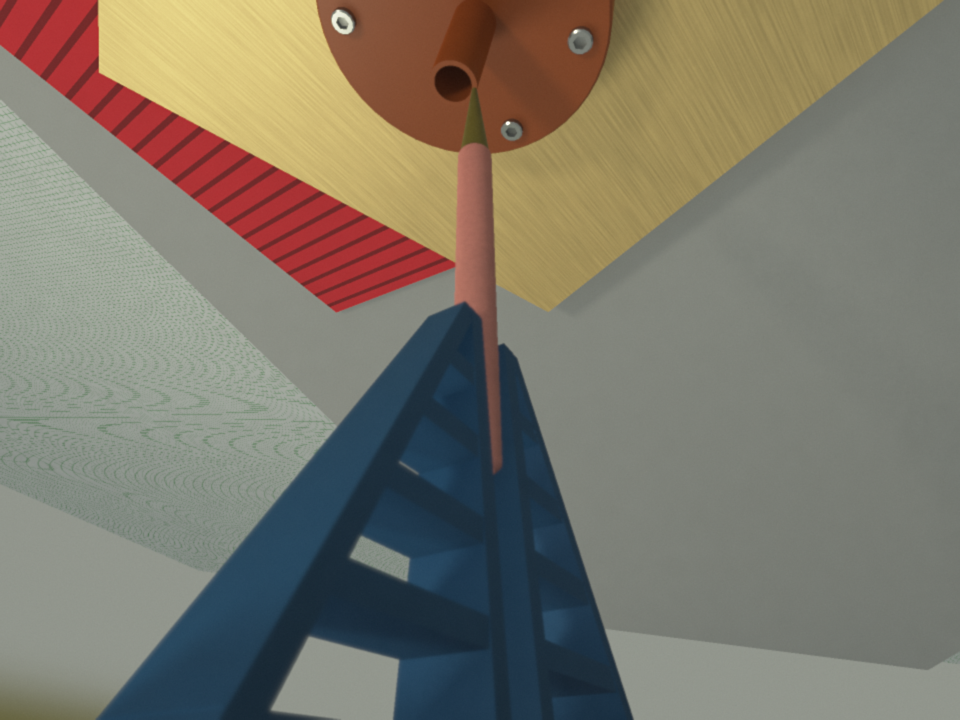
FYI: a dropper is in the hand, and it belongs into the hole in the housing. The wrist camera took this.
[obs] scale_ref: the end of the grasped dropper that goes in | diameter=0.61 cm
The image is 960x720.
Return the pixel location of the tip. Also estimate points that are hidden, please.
[474, 89]

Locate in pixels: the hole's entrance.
[453, 84]

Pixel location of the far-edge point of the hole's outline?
[448, 100]

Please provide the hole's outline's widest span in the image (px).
40

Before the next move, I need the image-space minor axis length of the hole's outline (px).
34

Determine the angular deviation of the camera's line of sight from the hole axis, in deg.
34

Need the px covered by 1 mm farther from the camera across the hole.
3.9

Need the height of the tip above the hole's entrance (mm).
2.2

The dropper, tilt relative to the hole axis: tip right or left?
Left

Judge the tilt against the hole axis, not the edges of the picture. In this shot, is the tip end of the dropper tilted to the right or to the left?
It's tilted to the left.

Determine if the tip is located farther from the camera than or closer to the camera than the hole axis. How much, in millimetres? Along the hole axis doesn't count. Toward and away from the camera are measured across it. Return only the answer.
2.2 mm closer

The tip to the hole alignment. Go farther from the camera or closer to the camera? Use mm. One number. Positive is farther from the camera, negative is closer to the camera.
2.2

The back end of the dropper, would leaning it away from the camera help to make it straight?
Yes

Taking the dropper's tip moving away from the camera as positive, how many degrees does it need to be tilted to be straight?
-7°
